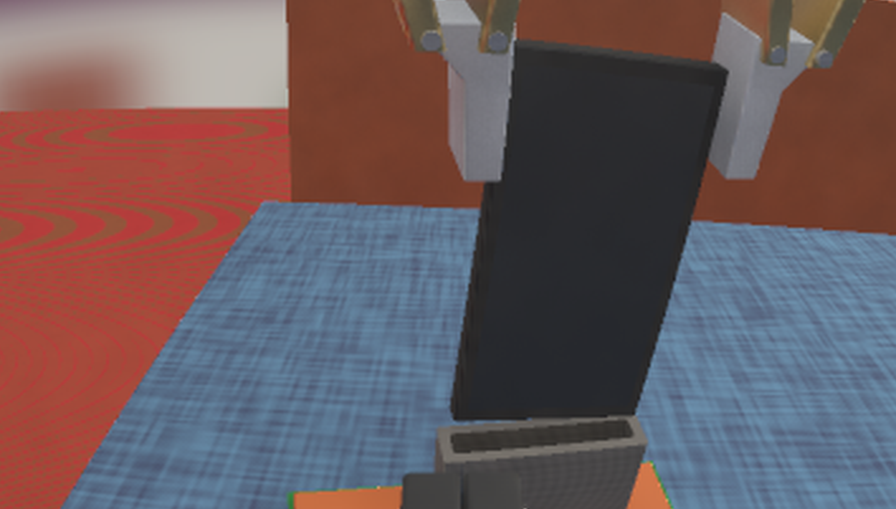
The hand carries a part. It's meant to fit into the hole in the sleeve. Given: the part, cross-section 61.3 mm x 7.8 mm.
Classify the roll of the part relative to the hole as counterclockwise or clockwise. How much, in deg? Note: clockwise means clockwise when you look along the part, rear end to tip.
0°
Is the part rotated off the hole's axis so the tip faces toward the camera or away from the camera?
Toward
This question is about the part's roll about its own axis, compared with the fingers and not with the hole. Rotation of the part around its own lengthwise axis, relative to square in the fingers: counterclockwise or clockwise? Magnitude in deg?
0°
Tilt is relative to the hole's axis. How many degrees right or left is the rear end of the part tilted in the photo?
2° right.
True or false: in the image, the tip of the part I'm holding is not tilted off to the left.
False
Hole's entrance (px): [544, 436]
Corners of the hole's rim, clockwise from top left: [448, 434], [627, 418], [635, 437], [453, 453]
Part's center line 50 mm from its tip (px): [576, 276]
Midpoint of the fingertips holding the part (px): [606, 159]
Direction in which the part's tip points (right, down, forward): [-0.12, 0.86, 0.50]
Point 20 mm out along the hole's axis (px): [552, 391]
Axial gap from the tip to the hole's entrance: 12.8 mm
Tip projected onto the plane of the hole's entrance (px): [539, 440]
